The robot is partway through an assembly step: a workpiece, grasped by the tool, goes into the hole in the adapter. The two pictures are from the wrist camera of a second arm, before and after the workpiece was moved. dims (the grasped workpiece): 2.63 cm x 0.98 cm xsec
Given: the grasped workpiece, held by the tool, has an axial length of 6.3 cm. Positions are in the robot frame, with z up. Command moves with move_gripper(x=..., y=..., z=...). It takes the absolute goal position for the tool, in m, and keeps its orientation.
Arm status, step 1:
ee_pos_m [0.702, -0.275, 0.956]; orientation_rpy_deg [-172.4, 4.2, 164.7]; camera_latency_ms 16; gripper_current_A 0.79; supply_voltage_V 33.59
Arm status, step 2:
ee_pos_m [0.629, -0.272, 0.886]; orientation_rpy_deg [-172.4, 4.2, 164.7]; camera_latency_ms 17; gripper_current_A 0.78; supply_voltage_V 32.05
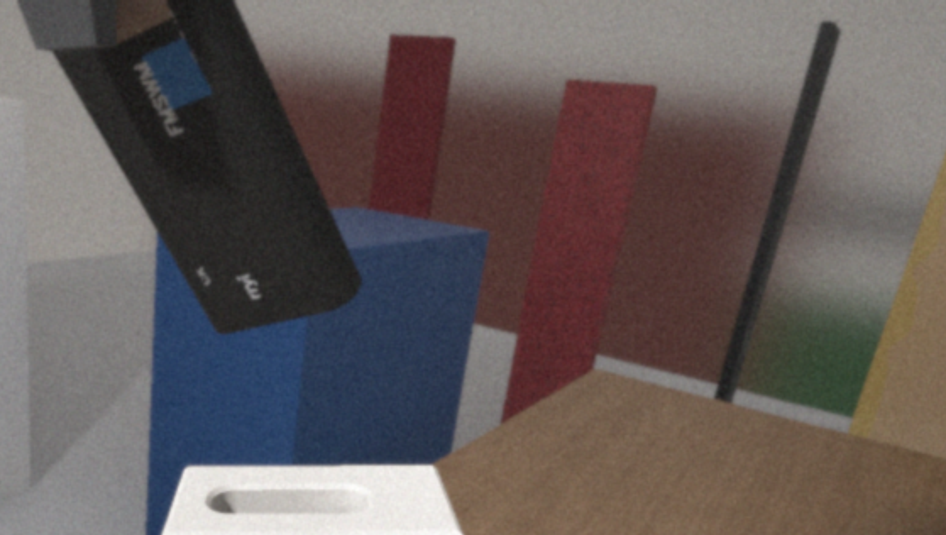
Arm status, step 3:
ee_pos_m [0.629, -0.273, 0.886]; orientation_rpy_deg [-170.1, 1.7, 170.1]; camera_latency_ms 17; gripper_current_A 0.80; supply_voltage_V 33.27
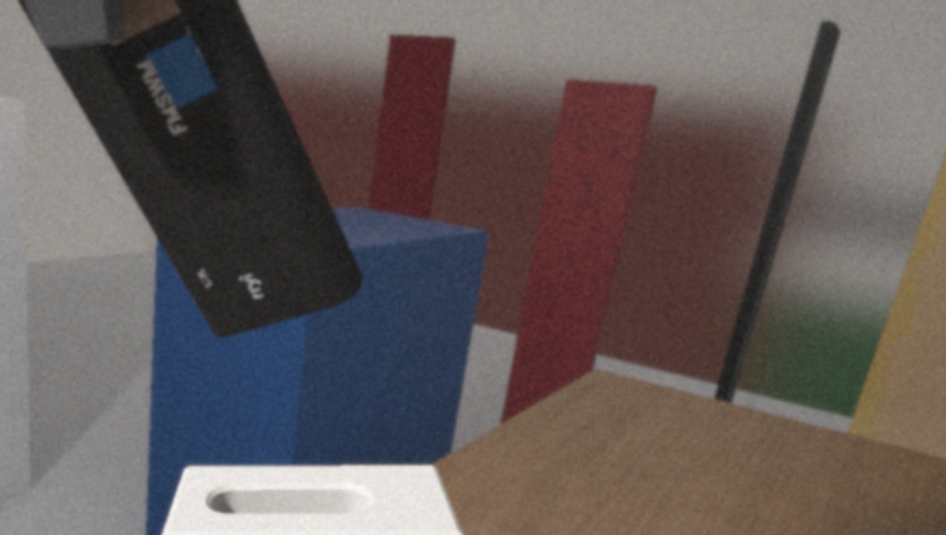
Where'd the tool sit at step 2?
[0.629, -0.272, 0.886]
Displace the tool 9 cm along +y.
move_gripper(x=0.629, y=-0.183, z=0.886)
